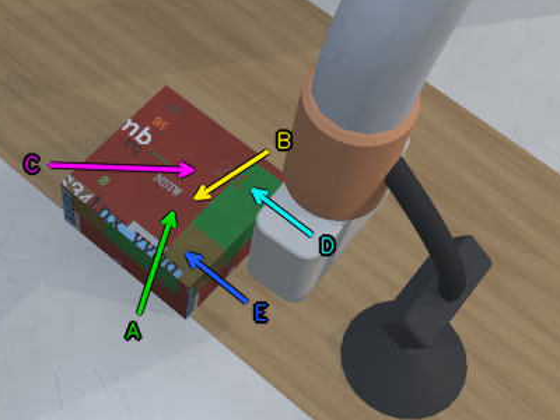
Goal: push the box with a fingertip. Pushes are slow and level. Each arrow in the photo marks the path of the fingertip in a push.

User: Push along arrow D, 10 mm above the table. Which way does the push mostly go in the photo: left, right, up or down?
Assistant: left

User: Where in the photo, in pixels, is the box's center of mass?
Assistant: (175, 200)

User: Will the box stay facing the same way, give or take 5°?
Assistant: No.
